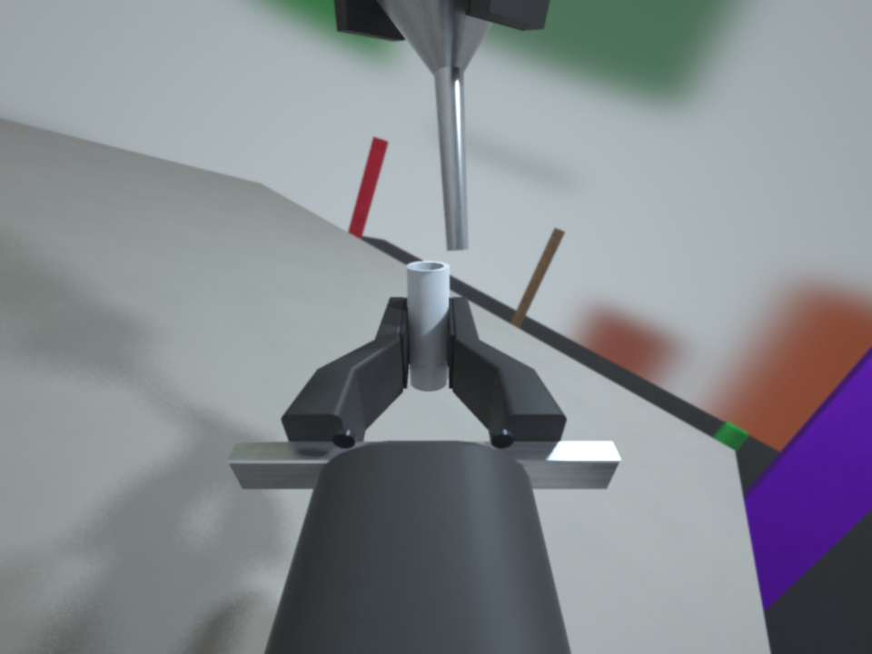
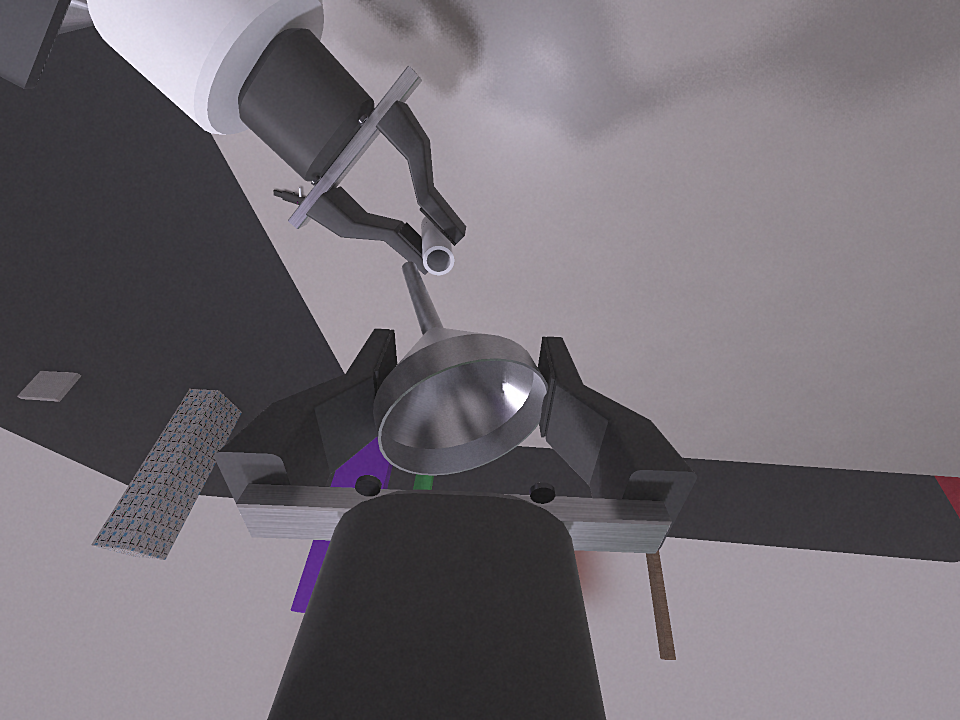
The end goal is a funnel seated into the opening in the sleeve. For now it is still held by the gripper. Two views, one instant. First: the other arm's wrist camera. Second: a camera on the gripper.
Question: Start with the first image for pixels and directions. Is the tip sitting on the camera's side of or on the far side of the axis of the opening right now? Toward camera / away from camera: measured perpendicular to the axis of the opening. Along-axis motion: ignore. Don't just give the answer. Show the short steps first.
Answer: The first image: tip at [457, 250], opening at [427, 265]
The second image: tip at [409, 268], opening at [438, 260]
Let g be the gap along the axis, d the offset away from the first image's camera, and s the offset to the right in the first image
s ≈ 9.6 mm
In the first image it looks 4.7 mm out along the axis: 0.97 g + 0.23 d - 0.01 s = 4.7
In the second image it looks -13.4 mm across the axis (right is positive): 0.63 d - 0.78 s = -13.4
Solving: g = 7.2 mm, d = -9.4 mm
=> camera's side

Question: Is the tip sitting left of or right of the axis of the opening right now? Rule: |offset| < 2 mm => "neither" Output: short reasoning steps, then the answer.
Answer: Tip at [457, 250], opening at [427, 265]
Gap along the axis ≈ 7.2 mm
Pushed straight in, it lands at [457, 273]
Its miss has a component of 29.4 px right
Scale that way ≈ 3.07 px/mm
Offset = 29.4 / 3.07 = 9.6 mm
=> right

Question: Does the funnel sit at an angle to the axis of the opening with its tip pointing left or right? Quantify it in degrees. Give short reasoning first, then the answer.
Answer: Tip at [457, 250]
50 mm back along its center line: [448, 67]
If it were straight, that would be at [462, 50]
The difference has a component of 12.7 px left
At about 3.77 px/mm, that's 12.7 / 3.77 = 3.4 mm
Its rear end leans asin(3.4 / 50) = 4° that way, so its tip points right
=> 4° right

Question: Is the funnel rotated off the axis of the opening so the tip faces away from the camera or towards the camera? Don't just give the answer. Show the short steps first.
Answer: If it were straight, the funnel would be seen about 79° from end-on
It's seen about 91° from end-on
Its rear end leans 91 - 79 = 12° away from the camera, so its tip points towards the camera
=> towards
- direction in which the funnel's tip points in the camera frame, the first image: [0.06, 0.98, 0.19]
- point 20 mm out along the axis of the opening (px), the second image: [441, 280]
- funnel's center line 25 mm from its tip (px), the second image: [421, 299]
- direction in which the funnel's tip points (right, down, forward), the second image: [-0.31, -0.67, 0.67]
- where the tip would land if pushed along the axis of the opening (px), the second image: [409, 261]
